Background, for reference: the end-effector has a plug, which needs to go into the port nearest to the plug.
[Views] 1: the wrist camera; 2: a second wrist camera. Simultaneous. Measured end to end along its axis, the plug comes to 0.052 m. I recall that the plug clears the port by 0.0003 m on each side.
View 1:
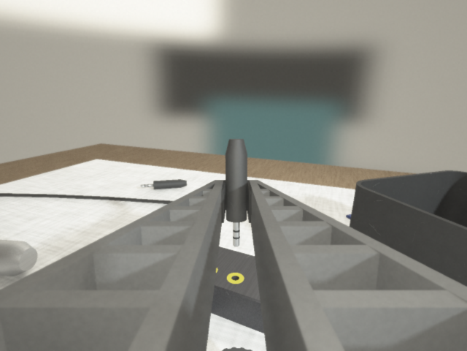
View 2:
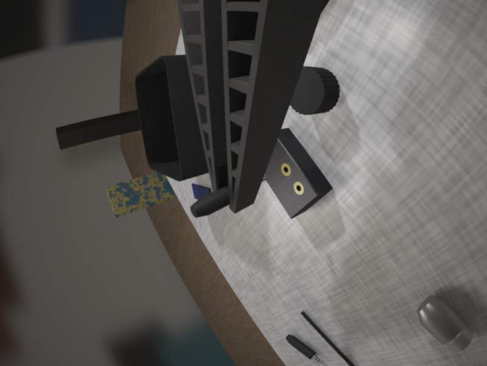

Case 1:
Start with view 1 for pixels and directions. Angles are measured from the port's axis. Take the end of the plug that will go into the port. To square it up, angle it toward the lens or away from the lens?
Away from the lens
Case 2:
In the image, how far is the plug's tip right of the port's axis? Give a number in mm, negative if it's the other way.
0
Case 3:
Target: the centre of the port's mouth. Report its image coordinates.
(235, 278)
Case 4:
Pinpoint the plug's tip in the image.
(236, 245)
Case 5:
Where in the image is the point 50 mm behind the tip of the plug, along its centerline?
(236, 144)
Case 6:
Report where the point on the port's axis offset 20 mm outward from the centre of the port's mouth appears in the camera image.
(236, 243)
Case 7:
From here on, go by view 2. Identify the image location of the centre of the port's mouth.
(286, 169)
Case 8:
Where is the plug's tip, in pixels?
(265, 176)
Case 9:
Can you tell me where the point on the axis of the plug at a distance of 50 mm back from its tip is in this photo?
(197, 210)
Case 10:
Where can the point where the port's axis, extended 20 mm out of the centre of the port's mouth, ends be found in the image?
(264, 177)
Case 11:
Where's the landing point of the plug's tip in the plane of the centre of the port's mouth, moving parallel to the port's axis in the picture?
(285, 169)
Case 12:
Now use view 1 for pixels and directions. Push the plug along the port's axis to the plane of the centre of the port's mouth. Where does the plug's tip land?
(235, 278)
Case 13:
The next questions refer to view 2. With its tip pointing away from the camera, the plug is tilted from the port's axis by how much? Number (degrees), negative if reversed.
-3
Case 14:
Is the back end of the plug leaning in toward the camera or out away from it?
away
